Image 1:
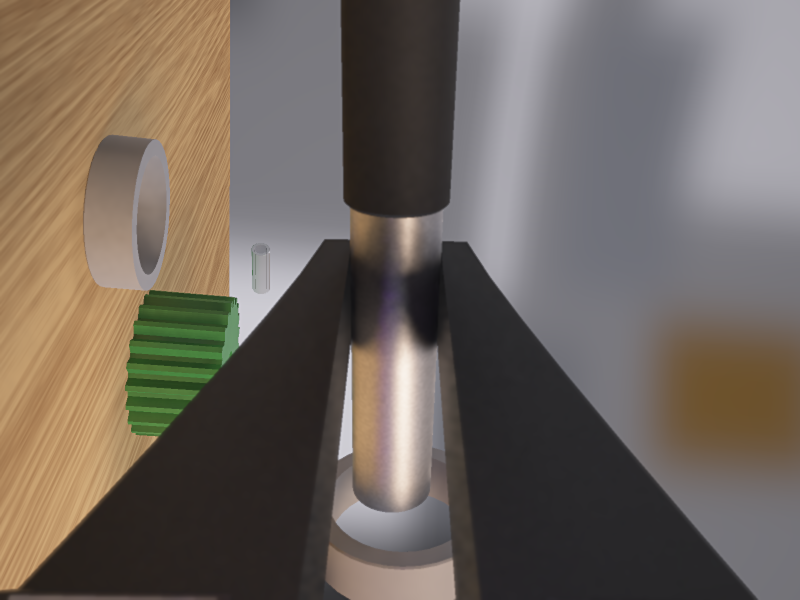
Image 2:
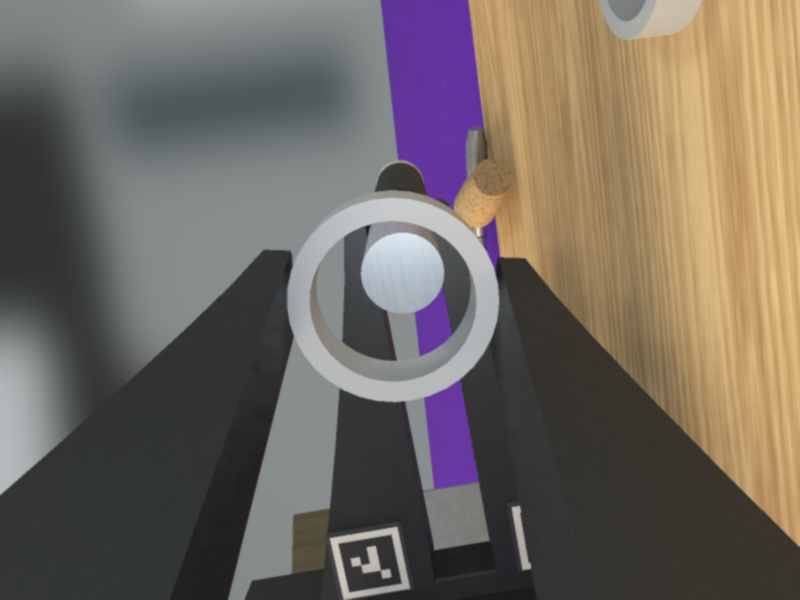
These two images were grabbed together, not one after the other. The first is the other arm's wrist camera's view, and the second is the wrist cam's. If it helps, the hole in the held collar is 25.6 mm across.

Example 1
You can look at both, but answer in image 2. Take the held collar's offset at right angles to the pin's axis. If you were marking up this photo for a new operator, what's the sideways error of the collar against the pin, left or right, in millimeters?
Left, 1.5 mm
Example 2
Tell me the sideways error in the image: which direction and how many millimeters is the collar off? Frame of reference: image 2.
Left, 1.5 mm
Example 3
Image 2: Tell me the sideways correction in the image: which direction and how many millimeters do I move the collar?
Right, 1.5 mm
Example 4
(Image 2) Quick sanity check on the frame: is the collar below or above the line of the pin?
Below
